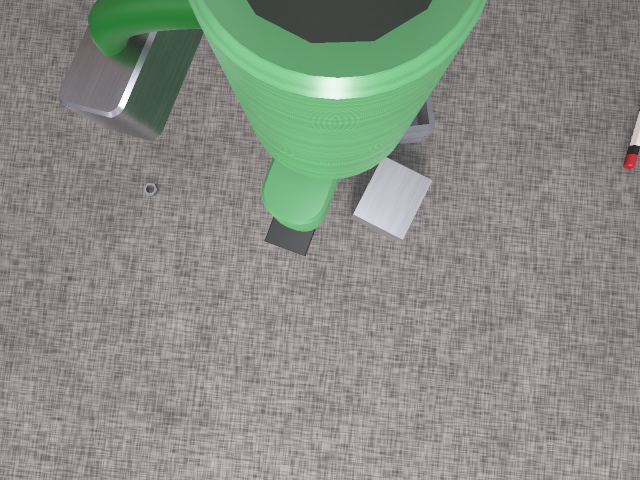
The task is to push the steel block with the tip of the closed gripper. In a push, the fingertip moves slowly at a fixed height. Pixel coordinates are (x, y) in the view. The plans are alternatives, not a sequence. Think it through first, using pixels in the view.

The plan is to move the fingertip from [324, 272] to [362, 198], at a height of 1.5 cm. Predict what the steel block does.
Center of mass: [389, 200]
Looking along the push, its line passes 2.0 cm left of the center of mass.
Pushing on the left turns it clockwise.
Answer: It slides, and turns clockwise by about 25° (seen from above).

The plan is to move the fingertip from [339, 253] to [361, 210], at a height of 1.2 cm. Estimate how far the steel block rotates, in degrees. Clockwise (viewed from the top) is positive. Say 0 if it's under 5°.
Center of mass: [389, 200]
Looking along the push, its line passes 1.6 cm left of the center of mass.
Pushing on the left turns it clockwise.
Answer: 15
